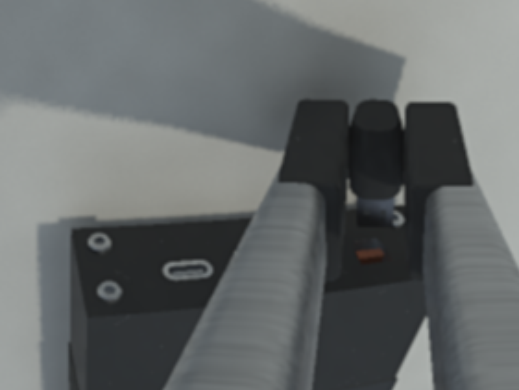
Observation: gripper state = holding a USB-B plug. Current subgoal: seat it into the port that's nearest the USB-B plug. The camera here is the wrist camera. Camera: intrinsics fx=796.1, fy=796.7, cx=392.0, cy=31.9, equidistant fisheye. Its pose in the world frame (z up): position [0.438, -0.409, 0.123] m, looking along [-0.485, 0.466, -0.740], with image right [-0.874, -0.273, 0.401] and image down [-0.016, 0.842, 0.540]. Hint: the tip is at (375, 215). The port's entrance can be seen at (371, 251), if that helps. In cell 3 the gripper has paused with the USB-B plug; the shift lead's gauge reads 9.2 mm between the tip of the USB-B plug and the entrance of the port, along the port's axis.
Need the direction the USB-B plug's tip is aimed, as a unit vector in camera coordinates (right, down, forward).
[-0.03, 0.77, 0.63]

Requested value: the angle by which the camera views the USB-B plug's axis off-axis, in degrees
38

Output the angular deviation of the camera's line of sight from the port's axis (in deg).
47

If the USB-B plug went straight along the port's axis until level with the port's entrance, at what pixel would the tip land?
(364, 242)

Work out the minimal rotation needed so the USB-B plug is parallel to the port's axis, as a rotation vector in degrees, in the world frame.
[4, 0, -17]

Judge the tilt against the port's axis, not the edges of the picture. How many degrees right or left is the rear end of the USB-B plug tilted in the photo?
11° left.

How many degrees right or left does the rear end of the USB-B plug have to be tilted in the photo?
11° right.

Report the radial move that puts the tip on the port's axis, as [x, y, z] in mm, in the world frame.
[-0.5, 0.0, 2.7]

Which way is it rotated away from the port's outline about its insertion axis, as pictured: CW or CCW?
CW

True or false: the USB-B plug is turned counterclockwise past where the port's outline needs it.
False

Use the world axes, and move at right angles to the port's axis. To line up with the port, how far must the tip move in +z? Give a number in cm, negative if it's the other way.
+0.3

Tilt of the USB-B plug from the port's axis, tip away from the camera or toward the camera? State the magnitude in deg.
14 degrees away

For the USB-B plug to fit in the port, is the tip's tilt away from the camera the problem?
Yes

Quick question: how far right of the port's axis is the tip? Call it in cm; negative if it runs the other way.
-0.2

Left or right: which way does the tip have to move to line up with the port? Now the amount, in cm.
0.2 cm right
